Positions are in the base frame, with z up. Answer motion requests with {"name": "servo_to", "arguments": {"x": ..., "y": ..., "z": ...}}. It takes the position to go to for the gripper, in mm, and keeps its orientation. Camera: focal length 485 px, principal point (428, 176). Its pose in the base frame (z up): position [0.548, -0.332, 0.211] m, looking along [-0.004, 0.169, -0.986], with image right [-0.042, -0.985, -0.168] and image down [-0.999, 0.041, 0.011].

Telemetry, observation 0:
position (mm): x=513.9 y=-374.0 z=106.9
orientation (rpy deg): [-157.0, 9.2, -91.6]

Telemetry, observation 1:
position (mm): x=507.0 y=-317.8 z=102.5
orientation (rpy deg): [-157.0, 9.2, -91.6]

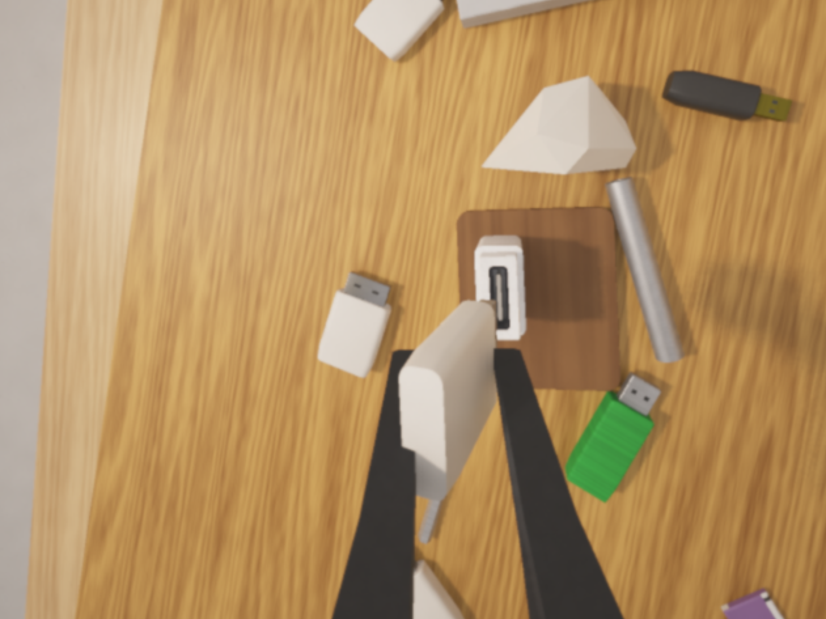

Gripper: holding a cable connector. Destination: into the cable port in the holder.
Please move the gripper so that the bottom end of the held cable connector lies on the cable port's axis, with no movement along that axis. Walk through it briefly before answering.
Now at x=507.0 y=-317.8 z=102.5
Move by x=-1.9 y=-1.3 z=0.0
x: 507.0 - 1.9 = 505.1
y: -317.8 - 1.3 = -319.1
z: 102.5 + 0.0 = 102.5
Answer: {"name": "servo_to", "arguments": {"x": 505.1, "y": -319.1, "z": 102.5}}

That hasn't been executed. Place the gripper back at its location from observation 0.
{"name": "servo_to", "arguments": {"x": 513.9, "y": -374.0, "z": 106.9}}
